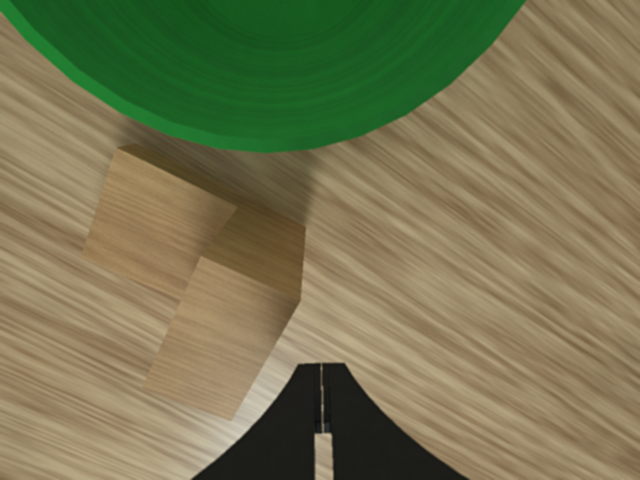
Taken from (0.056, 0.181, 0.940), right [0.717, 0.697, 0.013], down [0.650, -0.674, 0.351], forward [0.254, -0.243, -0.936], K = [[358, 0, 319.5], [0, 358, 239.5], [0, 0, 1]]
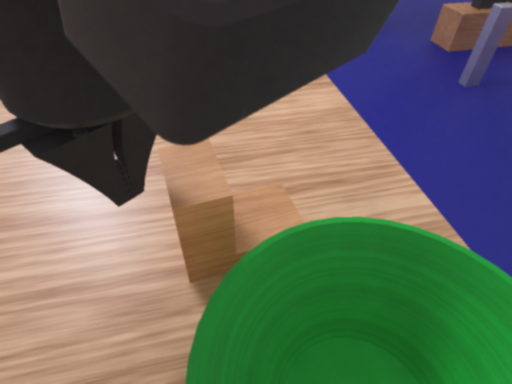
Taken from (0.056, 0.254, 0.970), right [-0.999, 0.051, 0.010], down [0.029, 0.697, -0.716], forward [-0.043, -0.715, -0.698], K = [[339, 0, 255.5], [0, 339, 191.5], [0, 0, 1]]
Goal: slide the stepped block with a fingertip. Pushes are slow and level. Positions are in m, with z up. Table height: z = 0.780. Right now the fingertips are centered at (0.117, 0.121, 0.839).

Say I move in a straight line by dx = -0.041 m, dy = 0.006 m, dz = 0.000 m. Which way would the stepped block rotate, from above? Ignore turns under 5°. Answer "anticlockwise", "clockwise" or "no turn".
anticlockwise
